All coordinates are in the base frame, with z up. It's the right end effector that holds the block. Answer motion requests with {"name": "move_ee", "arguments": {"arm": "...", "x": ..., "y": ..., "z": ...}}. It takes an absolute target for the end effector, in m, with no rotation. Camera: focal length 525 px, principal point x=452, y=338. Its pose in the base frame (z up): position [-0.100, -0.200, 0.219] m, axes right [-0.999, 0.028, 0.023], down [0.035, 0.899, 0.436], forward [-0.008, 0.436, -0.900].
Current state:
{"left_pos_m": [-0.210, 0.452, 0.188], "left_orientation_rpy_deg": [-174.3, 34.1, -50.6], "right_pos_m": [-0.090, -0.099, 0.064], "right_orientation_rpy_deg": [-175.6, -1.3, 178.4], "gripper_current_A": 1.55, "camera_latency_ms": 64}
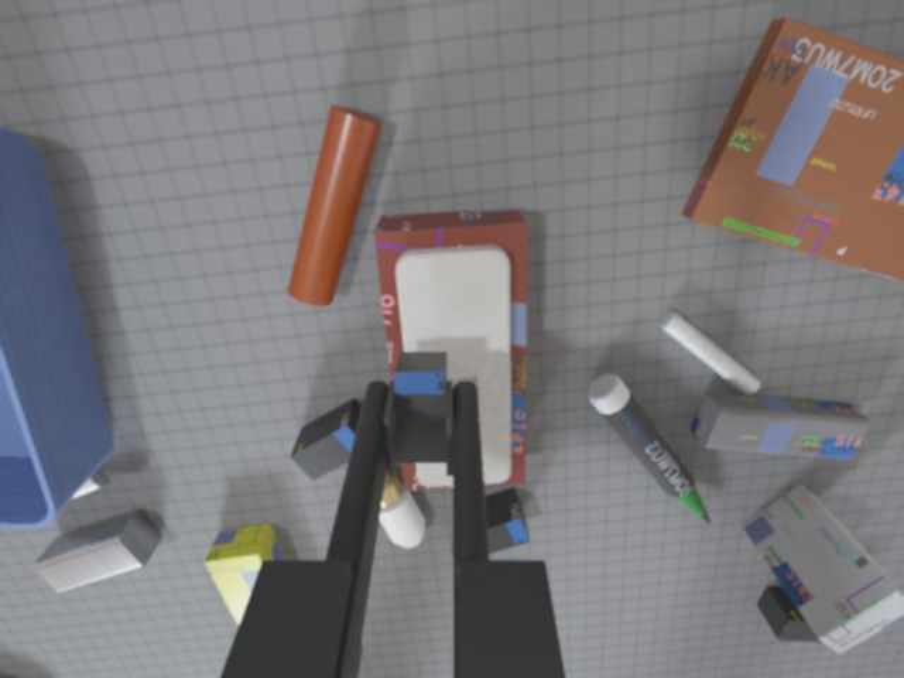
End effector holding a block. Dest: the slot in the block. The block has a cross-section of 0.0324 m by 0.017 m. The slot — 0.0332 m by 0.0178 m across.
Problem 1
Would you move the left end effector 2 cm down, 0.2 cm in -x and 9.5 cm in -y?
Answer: {"name": "move_ee", "arguments": {"arm": "left", "x": -0.212, "y": 0.357, "z": 0.168}}
